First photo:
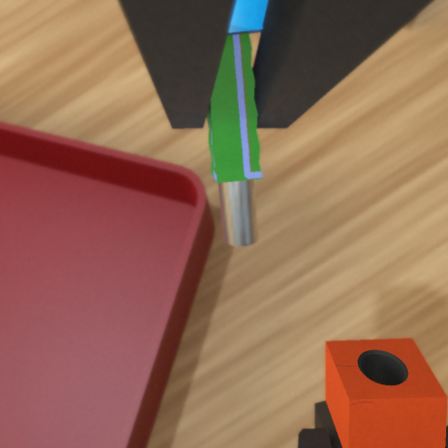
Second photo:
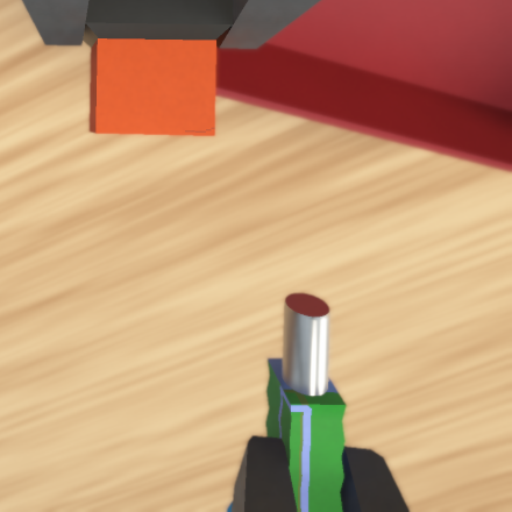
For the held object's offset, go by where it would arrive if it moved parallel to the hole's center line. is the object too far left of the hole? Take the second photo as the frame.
no
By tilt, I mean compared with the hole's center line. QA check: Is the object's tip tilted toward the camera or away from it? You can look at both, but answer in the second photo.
The tip is tilted 11° toward the camera.
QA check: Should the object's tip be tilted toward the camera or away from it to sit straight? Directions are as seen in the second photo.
The tip should be tilted 11° away from the camera.
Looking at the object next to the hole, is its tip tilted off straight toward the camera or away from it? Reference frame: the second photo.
Its tip is tilted off toward the camera.
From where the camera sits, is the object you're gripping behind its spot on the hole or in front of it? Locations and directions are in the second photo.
Behind
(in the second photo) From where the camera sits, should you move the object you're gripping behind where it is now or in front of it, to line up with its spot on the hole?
In front
